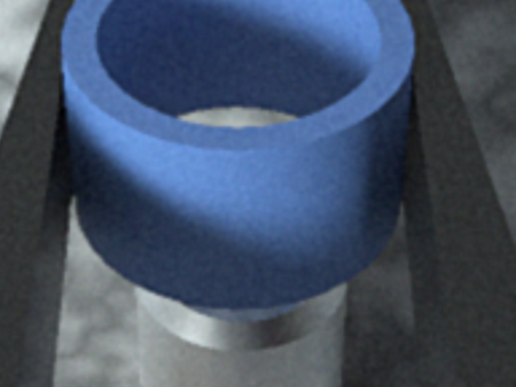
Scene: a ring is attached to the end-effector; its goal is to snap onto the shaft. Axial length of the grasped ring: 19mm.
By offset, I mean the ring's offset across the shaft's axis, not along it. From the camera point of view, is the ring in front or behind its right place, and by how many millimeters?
In front, 1.3 mm

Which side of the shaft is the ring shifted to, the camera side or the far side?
The camera side, 1.3 mm.
